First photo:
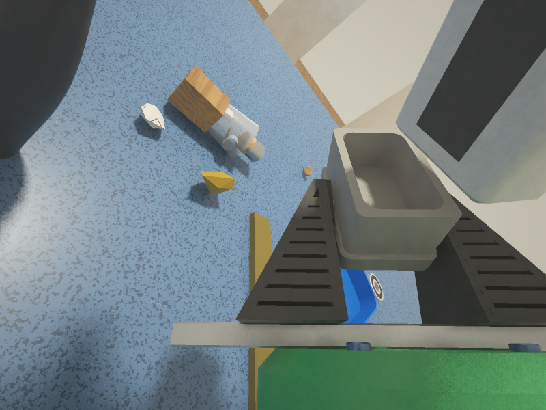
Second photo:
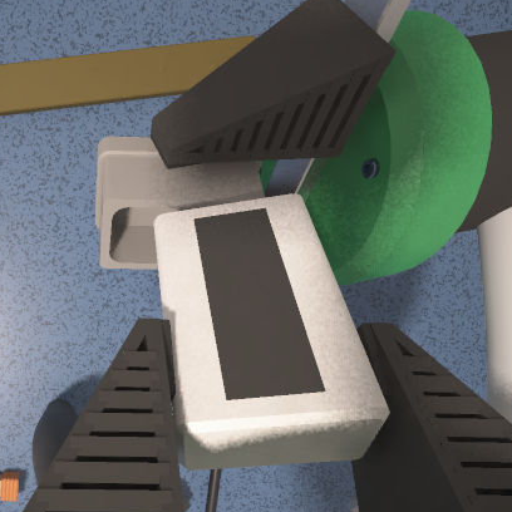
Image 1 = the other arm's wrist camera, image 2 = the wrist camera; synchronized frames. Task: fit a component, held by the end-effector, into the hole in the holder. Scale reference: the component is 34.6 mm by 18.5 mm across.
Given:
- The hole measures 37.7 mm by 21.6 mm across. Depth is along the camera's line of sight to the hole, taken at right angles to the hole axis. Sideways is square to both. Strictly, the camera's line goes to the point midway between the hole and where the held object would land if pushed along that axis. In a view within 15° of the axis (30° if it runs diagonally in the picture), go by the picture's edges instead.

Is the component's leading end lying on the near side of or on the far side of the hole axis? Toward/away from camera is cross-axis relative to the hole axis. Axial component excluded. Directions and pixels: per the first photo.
Near side
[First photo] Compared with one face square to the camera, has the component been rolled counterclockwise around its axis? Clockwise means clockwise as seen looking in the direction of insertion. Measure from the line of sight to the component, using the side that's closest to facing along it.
No
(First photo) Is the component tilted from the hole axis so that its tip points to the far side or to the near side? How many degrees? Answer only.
Near side, 4°
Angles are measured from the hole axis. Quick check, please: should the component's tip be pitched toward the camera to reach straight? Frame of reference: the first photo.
No
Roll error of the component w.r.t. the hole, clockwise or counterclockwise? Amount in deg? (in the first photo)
Counterclockwise, 13°
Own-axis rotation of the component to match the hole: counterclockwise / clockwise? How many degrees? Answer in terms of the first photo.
Clockwise, 13°
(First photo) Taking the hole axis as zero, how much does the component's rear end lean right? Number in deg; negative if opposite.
+5
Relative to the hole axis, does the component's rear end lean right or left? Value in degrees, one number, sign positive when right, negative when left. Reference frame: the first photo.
+5
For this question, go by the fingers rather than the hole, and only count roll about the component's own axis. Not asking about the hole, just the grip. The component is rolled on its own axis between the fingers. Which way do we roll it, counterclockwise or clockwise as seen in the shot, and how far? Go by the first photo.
Clockwise, 13°
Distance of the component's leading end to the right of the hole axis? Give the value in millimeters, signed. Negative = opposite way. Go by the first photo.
+15
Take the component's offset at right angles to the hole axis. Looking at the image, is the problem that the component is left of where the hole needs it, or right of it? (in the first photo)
It's right of it.
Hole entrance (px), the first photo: [386, 164]
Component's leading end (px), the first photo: [454, 157]
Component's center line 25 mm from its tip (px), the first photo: [534, 49]
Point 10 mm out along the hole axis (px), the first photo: [397, 135]
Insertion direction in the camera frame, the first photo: [0.00, 0.70, 0.72]
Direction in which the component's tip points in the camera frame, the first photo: [-0.11, 0.69, 0.71]
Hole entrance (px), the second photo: [177, 238]
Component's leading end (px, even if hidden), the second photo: [224, 231]
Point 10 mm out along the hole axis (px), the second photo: [180, 265]
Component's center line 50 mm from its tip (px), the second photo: [265, 402]
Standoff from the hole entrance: 9 mm
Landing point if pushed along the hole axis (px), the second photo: [220, 205]
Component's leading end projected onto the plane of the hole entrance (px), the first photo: [438, 184]
